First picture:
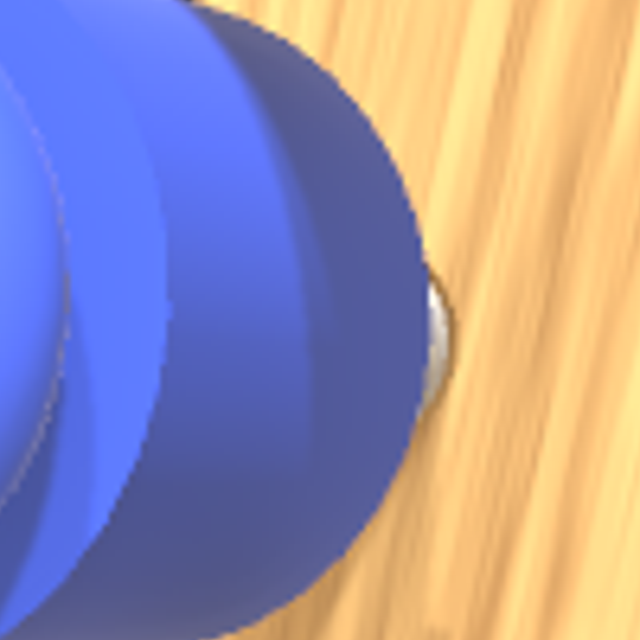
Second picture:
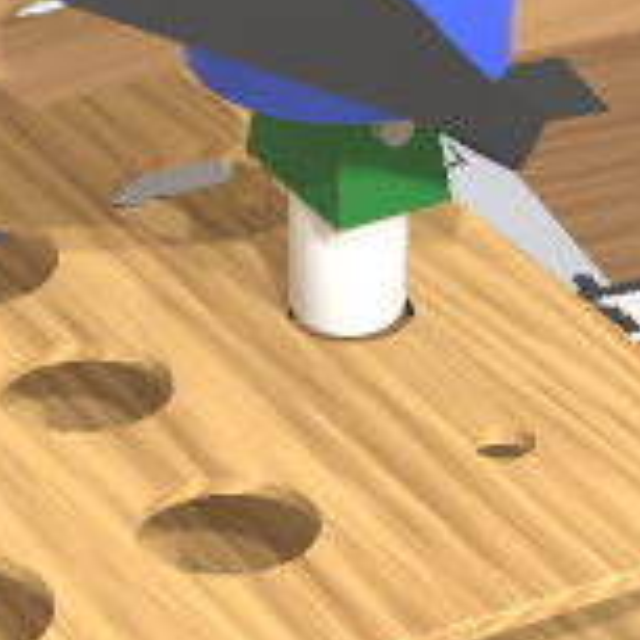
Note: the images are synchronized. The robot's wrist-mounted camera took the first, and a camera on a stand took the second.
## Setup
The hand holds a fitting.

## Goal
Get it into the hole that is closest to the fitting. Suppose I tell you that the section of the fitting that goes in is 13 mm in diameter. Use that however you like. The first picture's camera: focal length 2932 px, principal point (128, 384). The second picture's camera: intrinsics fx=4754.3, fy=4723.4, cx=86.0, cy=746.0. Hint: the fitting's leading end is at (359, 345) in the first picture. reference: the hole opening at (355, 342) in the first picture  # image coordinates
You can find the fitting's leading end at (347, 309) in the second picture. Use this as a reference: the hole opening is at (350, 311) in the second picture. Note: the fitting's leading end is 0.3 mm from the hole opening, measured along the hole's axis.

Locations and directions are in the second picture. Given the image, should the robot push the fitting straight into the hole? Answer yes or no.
Yes. It's lined up and straight, so slide it straight in.
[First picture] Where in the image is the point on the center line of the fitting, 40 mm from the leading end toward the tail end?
(61, 319)
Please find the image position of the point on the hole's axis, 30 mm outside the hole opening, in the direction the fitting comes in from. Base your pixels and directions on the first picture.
(140, 337)
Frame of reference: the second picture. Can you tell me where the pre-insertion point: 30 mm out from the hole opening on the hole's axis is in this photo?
(348, 68)
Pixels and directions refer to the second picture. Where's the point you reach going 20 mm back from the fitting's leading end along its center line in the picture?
(347, 151)
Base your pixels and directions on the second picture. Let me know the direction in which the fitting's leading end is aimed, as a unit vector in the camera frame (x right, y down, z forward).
[0.03, 0.81, 0.59]
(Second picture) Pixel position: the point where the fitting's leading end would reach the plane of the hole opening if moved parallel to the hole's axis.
(347, 311)
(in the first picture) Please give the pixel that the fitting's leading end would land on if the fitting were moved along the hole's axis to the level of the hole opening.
(360, 345)
